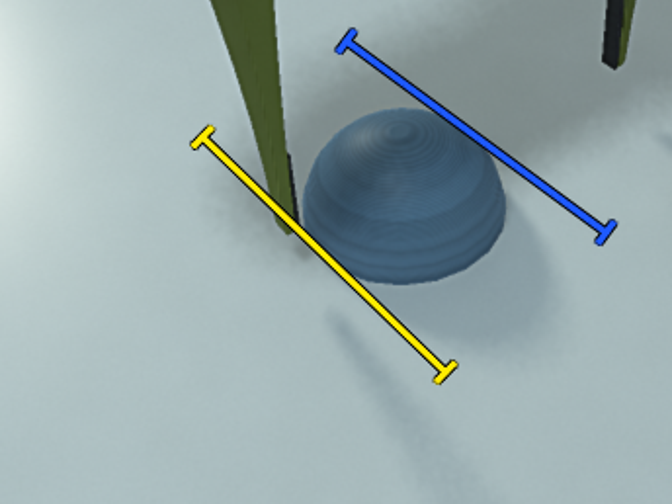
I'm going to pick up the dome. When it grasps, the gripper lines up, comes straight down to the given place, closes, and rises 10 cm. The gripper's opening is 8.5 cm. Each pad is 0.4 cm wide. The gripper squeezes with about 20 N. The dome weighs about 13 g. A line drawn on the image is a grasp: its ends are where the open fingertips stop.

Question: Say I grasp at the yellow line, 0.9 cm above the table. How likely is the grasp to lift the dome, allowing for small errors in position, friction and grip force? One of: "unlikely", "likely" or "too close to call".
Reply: unlikely
